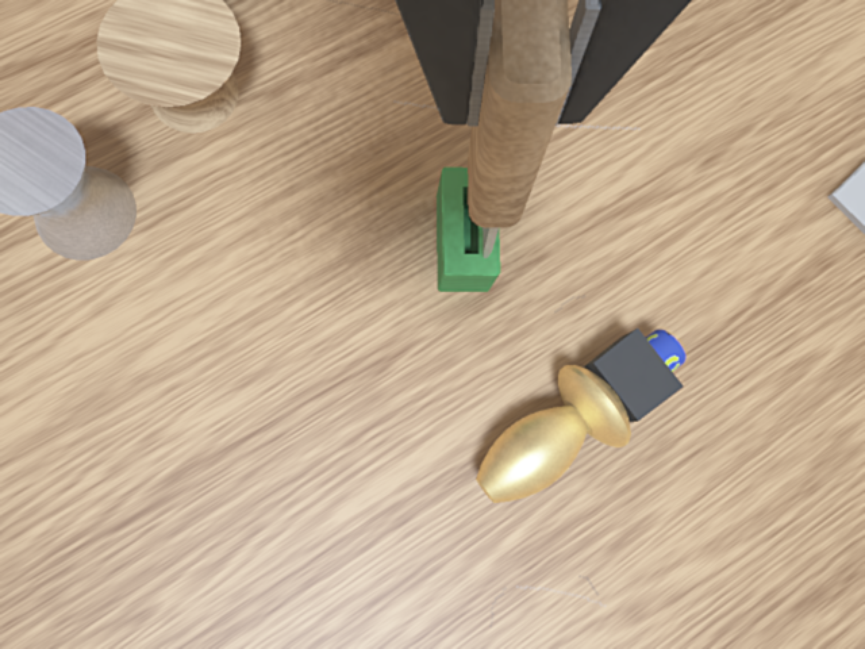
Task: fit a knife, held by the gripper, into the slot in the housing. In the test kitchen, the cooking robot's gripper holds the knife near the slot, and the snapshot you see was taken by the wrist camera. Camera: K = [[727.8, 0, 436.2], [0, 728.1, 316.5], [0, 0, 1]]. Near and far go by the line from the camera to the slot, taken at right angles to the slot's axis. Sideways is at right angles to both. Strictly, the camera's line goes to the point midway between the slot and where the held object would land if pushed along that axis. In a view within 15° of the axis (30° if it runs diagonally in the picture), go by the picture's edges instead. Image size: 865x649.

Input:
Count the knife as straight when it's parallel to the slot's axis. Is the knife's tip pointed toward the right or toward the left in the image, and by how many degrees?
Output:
Toward the right, 4°

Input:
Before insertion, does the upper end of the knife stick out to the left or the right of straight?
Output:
left

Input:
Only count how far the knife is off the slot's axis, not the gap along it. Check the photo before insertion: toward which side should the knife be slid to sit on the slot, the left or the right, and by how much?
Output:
The left, 5 mm

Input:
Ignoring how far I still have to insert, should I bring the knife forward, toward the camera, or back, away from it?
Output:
I should bring it back.

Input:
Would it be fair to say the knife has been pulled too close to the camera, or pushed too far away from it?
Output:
pulled
